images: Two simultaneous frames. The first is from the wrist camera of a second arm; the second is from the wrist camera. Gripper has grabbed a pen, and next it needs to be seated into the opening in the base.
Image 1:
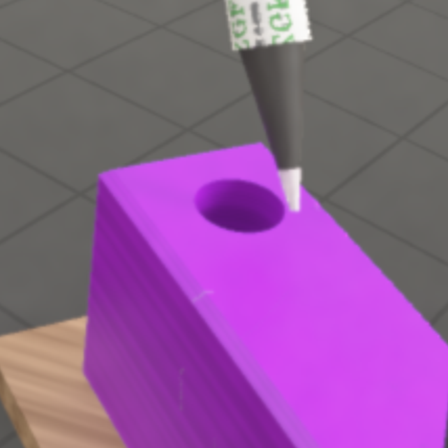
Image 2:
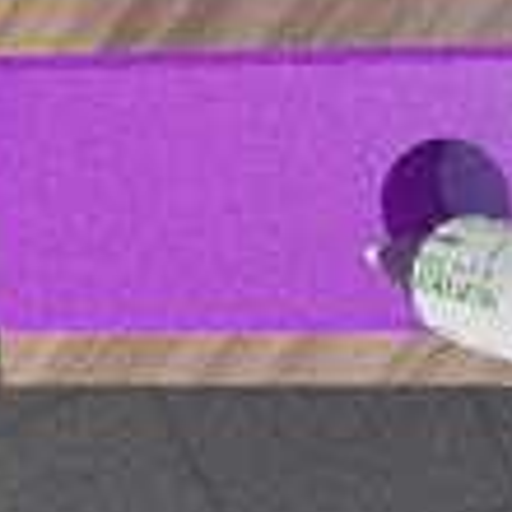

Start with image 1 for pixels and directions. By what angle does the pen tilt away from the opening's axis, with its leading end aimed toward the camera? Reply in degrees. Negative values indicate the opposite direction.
28
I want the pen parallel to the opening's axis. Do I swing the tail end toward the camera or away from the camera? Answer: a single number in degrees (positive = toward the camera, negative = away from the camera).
28
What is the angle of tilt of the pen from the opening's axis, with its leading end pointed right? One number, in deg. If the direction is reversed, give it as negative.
18
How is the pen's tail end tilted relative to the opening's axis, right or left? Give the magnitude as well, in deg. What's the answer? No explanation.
Left, 18°
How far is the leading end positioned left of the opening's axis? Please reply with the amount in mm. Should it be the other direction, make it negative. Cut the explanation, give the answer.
-7.5
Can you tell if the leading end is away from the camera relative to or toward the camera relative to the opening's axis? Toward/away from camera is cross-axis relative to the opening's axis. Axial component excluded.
Toward
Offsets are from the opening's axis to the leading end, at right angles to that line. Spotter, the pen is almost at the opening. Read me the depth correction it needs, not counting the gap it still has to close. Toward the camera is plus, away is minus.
-3.2 mm
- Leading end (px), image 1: [294, 210]
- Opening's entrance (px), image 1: [239, 205]
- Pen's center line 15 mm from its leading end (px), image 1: [279, 99]
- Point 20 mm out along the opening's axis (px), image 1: [260, 80]
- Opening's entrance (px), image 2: [445, 205]
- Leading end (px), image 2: [369, 252]
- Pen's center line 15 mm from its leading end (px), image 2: [433, 269]
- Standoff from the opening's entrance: 3.1 mm
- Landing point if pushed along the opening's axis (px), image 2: [375, 248]
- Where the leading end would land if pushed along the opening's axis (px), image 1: [290, 228]
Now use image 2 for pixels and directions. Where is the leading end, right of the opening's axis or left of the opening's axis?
Left
